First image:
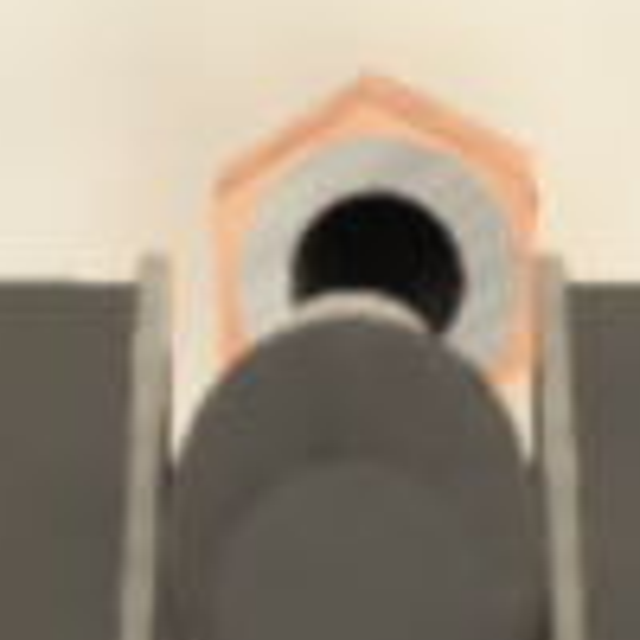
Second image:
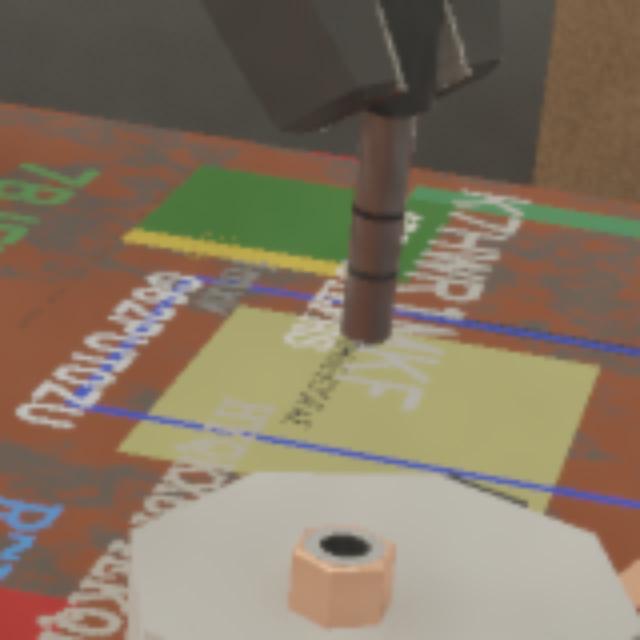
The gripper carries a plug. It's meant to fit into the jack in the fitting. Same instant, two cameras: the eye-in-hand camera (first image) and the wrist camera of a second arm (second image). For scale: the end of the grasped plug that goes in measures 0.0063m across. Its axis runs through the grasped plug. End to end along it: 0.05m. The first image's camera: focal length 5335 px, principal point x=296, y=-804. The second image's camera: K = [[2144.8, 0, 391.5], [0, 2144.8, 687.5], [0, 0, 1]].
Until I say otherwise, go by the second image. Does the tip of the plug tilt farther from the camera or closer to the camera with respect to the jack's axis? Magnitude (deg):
farther, 3.3°
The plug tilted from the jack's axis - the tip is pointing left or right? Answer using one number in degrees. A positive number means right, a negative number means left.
-1.0
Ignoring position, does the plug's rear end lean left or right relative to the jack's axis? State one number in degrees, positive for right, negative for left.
1.0
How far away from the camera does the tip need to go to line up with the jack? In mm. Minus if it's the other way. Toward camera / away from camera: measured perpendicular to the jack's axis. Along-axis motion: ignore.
0.0
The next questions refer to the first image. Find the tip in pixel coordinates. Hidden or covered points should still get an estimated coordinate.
x=352, y=390
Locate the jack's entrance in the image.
x=376, y=279
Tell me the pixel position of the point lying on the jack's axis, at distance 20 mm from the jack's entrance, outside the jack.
x=362, y=355
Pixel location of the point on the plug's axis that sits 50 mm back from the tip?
x=352, y=597
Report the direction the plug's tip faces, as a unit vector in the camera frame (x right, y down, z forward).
[0.01, 0.13, 0.99]
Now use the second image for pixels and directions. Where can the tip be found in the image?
x=365, y=339
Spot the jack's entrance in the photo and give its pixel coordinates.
x=345, y=546
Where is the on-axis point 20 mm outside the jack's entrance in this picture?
x=358, y=403
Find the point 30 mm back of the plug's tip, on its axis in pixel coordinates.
x=391, y=100
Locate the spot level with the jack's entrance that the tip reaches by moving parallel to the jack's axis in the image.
x=346, y=546
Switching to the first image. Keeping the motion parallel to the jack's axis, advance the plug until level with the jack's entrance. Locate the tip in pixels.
x=373, y=278
